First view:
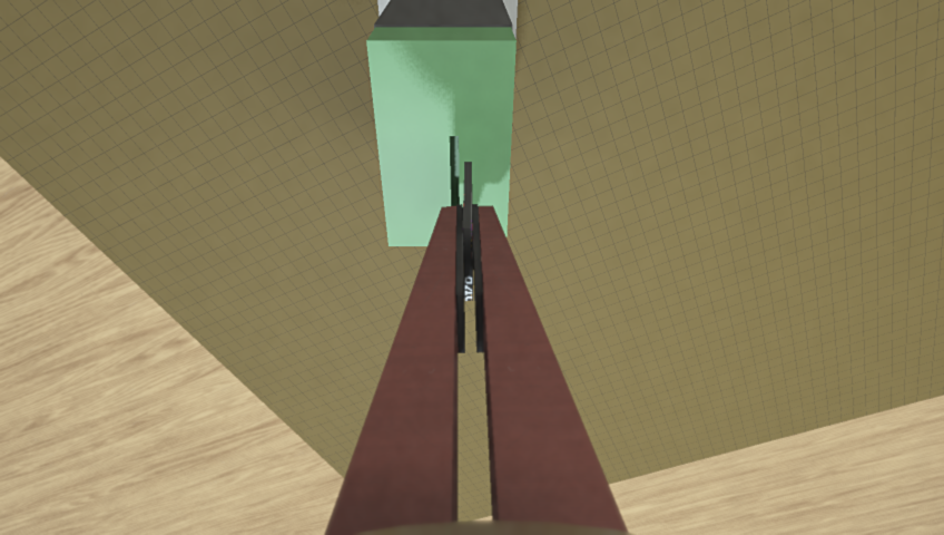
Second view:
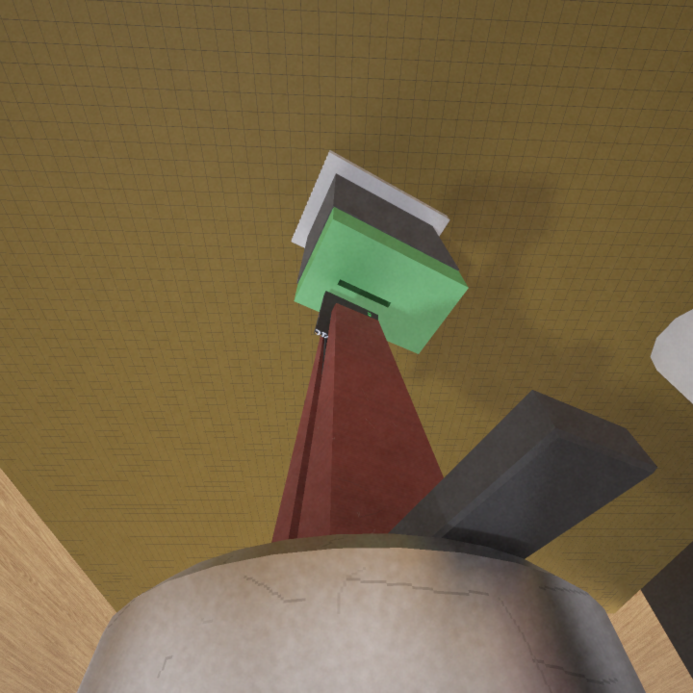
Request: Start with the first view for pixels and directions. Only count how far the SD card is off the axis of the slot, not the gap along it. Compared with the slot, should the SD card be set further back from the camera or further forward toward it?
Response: Further forward
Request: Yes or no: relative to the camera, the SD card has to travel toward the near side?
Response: Yes
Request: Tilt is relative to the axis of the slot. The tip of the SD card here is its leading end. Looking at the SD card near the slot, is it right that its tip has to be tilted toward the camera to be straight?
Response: No
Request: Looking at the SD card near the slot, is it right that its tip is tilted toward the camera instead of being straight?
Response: Yes
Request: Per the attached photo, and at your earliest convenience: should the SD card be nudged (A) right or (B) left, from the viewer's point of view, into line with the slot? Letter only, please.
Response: B
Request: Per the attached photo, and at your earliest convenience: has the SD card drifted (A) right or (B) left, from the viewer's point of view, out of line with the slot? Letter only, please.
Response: A
